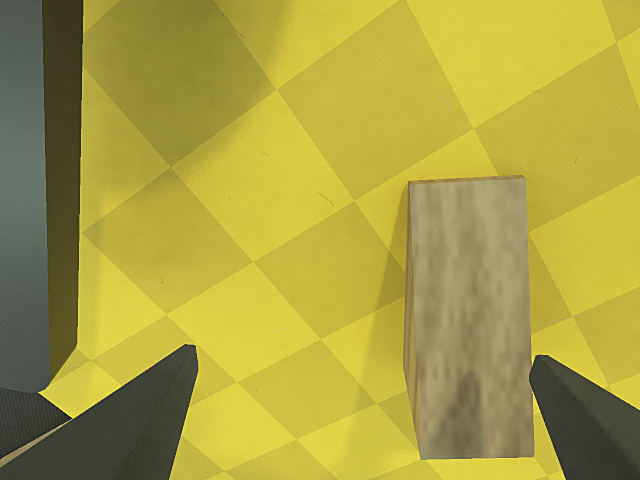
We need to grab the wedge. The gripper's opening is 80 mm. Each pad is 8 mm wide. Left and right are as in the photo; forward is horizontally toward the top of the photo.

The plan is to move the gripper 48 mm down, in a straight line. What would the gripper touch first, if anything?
The wedge

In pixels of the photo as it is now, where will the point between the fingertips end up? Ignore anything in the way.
(354, 258)

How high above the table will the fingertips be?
-5 mm

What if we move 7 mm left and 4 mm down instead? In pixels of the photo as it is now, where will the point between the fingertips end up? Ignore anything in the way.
(333, 349)

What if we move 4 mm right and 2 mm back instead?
(382, 366)

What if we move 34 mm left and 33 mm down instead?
(246, 282)
